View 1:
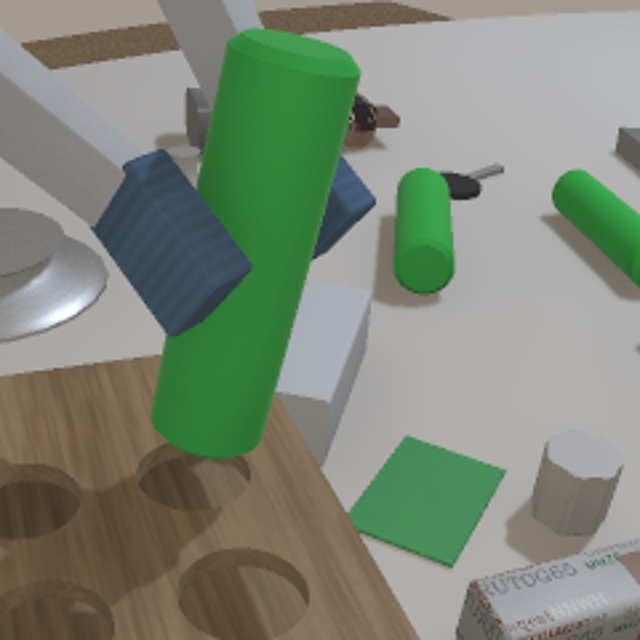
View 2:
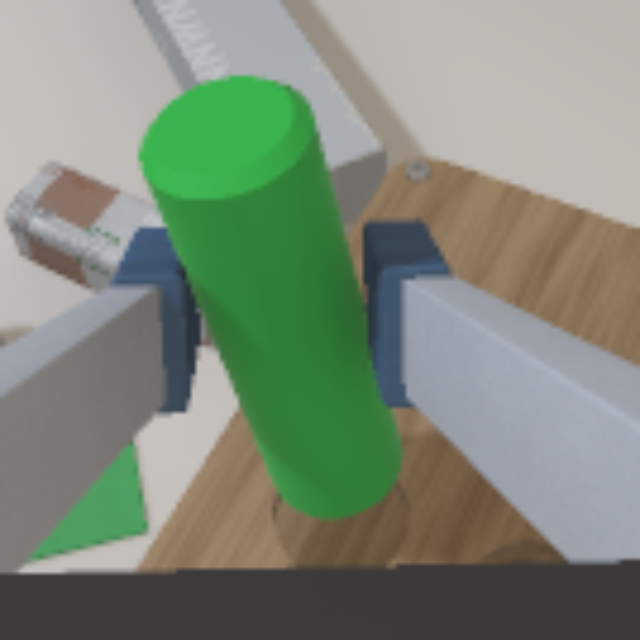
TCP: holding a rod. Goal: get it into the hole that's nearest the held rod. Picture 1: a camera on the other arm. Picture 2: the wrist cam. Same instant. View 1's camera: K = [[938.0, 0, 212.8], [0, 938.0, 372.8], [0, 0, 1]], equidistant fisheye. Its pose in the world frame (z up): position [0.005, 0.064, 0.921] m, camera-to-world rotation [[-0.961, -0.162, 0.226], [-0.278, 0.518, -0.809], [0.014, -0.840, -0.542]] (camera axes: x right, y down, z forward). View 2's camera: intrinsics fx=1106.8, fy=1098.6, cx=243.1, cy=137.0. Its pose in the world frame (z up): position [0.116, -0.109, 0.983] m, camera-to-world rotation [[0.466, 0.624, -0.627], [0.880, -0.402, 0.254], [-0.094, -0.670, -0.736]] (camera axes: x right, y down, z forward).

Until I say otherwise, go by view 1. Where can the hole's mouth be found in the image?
(193, 473)
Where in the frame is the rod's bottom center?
(204, 431)
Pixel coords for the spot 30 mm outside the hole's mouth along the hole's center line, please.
(193, 342)
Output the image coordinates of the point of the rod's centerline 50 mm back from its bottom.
(264, 183)
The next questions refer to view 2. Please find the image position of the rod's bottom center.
(337, 463)
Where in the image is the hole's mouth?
(340, 513)
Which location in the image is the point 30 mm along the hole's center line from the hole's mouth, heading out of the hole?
(334, 427)
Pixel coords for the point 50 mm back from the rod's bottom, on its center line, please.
(267, 257)
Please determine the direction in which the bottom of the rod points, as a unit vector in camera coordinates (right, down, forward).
[0.24, 0.73, 0.64]
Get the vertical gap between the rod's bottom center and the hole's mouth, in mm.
11.9 mm
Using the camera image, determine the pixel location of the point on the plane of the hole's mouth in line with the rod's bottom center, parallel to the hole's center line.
(339, 495)
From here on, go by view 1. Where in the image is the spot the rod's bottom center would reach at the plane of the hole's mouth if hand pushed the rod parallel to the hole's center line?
(204, 480)
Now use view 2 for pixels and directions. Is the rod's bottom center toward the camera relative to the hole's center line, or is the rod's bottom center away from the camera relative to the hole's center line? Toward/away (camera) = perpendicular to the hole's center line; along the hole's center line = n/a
away
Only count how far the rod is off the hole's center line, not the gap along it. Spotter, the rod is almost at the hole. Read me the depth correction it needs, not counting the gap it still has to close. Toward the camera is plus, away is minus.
+3.0 mm
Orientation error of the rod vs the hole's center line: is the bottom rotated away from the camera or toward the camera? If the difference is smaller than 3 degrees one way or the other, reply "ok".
toward
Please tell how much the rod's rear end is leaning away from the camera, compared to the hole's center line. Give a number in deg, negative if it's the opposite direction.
6.7
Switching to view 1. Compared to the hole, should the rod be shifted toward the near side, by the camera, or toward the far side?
Toward the far side, 2.2 mm.
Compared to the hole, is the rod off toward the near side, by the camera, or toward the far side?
Toward the near side, 2.2 mm.
